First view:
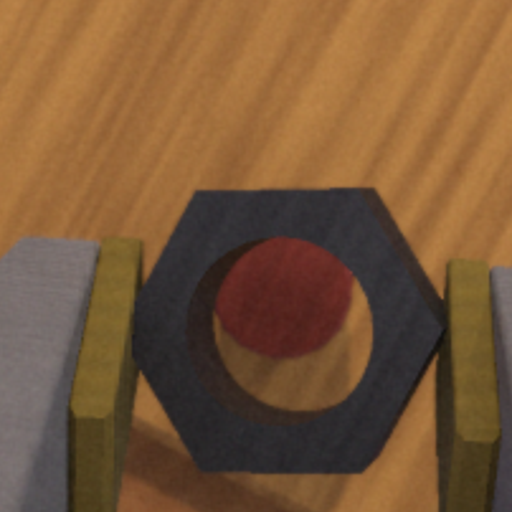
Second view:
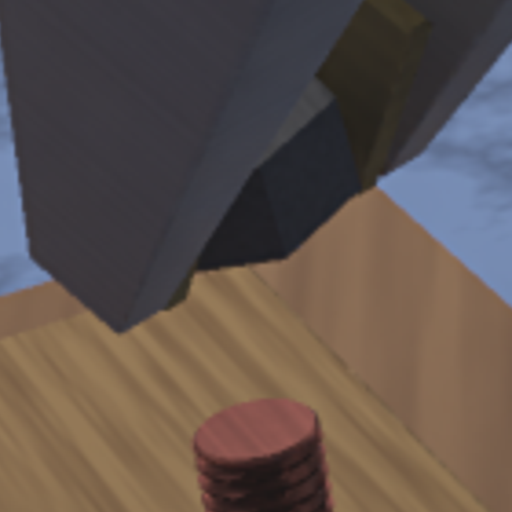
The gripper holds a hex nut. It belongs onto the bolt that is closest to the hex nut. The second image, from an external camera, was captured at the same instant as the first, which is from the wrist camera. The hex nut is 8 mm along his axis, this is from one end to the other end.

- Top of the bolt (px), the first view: (282, 289)
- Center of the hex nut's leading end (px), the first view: (301, 322)
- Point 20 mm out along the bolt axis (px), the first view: (279, 307)
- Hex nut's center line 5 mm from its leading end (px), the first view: (288, 327)
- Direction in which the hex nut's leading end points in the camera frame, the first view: [0.15, -0.05, 0.99]
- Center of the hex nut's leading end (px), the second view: (241, 209)
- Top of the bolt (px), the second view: (255, 428)
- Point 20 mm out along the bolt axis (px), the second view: (216, 196)
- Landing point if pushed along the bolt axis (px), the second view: (277, 422)
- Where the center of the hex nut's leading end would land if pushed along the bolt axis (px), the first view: (301, 303)
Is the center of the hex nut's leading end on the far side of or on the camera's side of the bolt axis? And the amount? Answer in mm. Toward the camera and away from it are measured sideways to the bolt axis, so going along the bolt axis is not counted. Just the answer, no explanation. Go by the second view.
Far side, 0.2 mm
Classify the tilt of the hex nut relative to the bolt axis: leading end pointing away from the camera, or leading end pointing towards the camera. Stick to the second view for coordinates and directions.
Away
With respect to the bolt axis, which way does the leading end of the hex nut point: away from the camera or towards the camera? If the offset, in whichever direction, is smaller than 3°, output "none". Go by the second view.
Away
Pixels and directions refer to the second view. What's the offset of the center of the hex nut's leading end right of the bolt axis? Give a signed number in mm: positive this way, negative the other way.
1.6
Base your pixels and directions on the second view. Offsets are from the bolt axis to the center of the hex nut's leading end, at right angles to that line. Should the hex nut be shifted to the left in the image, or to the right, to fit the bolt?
It should be shifted to the left.
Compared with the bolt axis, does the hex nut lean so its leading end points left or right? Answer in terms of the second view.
Right
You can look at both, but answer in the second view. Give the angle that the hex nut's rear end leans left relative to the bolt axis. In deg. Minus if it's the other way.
6
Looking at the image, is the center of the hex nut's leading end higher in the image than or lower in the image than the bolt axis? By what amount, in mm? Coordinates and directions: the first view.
Lower, 1.0 mm
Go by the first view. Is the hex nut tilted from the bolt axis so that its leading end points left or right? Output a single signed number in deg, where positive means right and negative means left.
9
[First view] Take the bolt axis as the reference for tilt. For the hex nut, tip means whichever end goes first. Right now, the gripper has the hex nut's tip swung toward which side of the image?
Right
